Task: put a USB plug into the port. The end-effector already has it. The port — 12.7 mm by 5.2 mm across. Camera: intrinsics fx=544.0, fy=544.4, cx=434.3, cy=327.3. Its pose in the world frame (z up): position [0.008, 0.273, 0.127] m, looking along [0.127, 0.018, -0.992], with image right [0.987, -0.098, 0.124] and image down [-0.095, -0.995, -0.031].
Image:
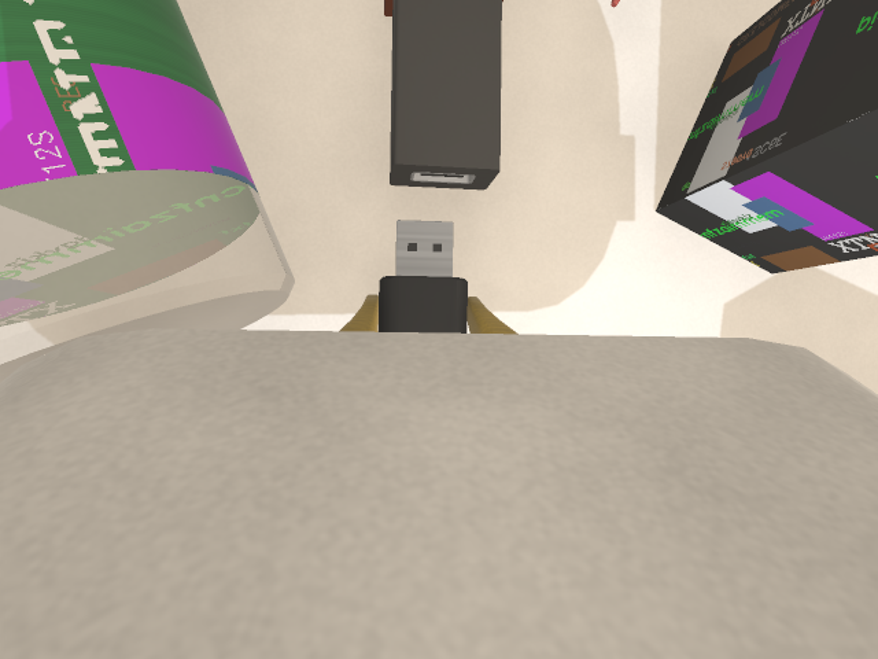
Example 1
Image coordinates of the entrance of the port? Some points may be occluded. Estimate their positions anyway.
(442, 178)
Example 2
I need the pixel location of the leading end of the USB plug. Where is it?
(424, 222)
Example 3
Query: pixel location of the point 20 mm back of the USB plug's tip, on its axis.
(423, 316)
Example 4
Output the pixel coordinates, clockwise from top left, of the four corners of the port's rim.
(414, 172), (473, 175), (468, 182), (412, 180)
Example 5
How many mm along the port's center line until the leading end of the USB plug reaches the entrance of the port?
10.6 mm
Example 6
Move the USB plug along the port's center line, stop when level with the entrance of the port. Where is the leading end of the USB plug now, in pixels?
(425, 174)
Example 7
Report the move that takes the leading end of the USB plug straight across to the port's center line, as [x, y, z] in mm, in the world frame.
[4.0, -0.5, -2.1]
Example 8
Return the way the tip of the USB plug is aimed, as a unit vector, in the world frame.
[0.11, 0.99, 0.00]
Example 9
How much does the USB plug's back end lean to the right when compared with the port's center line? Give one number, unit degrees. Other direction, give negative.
0.0
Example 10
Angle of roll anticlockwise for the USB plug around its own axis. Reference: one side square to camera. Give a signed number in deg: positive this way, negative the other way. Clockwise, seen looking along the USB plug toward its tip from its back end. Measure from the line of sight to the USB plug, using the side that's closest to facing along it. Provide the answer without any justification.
-3.7
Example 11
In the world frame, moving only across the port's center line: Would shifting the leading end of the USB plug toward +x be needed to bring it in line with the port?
yes
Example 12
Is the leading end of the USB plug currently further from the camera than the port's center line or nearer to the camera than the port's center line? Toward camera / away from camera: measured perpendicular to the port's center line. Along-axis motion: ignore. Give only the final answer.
nearer
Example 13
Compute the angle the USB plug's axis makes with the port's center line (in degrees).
0.0°
